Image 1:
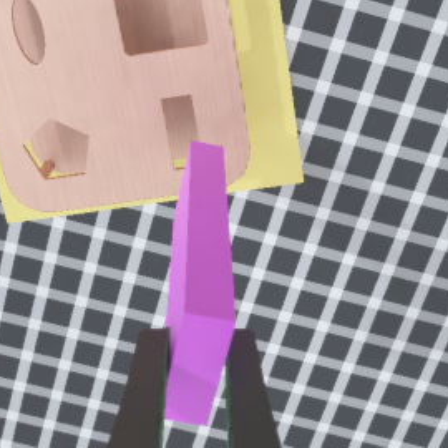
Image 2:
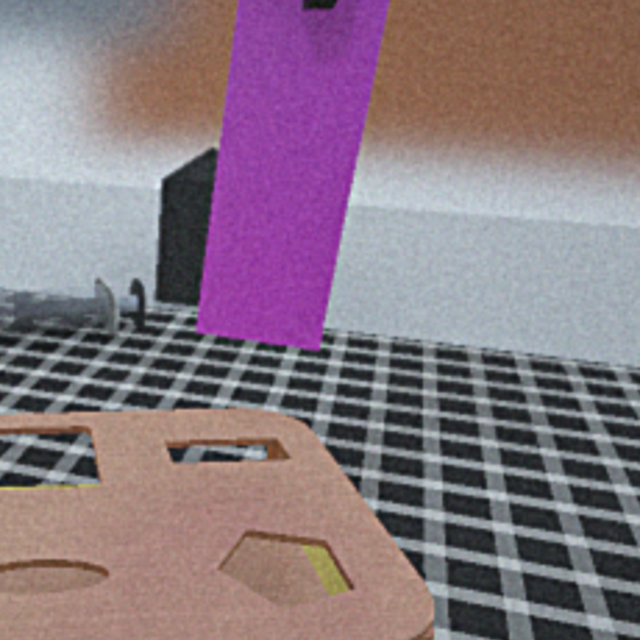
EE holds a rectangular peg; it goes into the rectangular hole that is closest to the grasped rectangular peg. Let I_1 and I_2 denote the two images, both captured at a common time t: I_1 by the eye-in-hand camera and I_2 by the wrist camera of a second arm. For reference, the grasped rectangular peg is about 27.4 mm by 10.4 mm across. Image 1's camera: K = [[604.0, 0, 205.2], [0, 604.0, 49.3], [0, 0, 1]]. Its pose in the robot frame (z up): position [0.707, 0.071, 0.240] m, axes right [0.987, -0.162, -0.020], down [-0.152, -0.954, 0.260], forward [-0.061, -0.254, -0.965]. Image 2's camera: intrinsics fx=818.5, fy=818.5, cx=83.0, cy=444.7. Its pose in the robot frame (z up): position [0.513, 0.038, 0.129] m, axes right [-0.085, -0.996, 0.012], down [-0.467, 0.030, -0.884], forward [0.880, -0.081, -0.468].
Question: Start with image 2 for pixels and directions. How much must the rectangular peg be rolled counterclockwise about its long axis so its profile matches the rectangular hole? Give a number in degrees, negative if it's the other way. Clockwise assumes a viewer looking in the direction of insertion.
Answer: 21
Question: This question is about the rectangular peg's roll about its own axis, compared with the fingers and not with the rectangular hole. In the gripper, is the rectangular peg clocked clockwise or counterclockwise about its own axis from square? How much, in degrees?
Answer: Clockwise, 12°
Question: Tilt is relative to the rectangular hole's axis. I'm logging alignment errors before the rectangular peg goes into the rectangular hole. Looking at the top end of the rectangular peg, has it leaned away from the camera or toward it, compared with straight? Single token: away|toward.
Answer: away
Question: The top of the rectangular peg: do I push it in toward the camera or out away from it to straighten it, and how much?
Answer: In toward the camera, 2 degrees
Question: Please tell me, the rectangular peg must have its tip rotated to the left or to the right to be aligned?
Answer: To the right.
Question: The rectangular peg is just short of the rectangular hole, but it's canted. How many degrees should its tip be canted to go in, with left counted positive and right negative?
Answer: -3°
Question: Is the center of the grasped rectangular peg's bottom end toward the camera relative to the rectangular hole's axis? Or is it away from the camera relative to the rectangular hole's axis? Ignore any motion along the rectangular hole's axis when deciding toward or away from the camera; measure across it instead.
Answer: Away
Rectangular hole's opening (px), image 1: [182, 133]
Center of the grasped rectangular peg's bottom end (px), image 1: [198, 181]
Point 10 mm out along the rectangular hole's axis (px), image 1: [180, 144]
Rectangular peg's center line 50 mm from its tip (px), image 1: [197, 287]
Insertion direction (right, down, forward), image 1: [0.02, -0.26, 0.97]
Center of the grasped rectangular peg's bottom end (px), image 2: [258, 334]
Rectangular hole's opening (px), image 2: [226, 450]
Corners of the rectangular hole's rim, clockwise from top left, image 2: [164, 441], [277, 437], [291, 459], [172, 463]
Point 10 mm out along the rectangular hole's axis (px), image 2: [230, 412]
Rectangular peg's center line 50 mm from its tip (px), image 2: [297, 98]
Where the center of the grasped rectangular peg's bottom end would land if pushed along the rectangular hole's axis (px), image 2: [246, 438]
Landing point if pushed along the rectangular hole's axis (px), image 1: [200, 146]
